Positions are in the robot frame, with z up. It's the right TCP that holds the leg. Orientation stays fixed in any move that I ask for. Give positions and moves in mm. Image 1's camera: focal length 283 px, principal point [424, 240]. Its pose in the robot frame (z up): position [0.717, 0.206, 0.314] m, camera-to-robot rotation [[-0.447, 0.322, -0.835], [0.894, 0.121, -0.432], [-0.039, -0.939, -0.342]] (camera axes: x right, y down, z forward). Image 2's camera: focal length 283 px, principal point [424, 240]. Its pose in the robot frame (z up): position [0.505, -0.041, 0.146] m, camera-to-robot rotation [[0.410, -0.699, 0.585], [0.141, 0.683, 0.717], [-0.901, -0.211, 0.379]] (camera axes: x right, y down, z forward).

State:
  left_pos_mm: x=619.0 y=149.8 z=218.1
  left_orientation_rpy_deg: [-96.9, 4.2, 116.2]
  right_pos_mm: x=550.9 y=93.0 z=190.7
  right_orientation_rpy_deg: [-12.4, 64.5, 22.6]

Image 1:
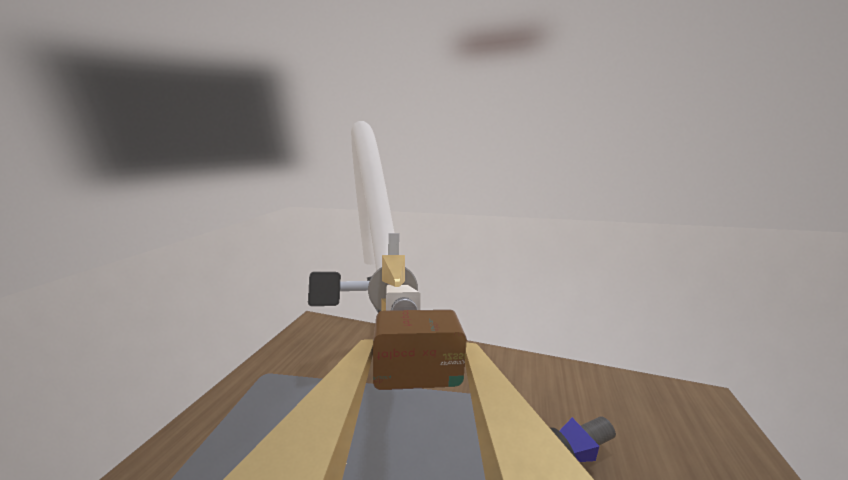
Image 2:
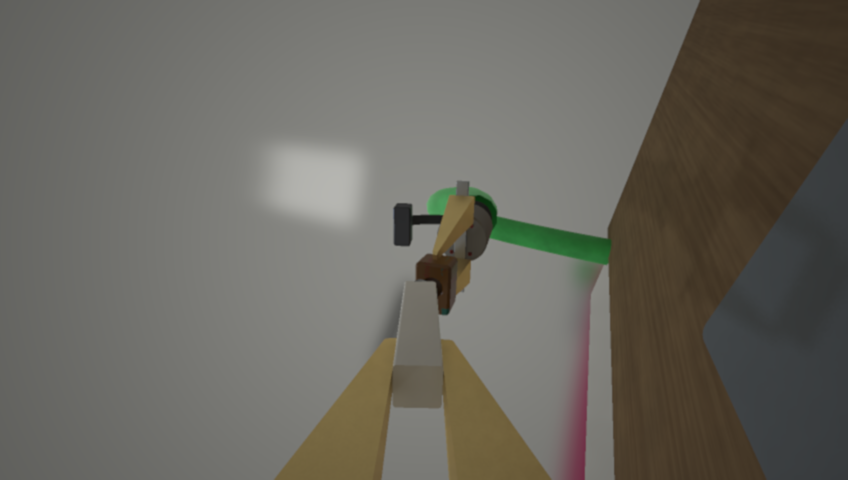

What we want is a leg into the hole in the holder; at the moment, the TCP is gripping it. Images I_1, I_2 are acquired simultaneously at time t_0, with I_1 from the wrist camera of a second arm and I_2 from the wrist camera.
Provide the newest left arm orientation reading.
[-96.9, 4.2, 116.2]
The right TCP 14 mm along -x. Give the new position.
x=536.9 y=93.0 z=190.7
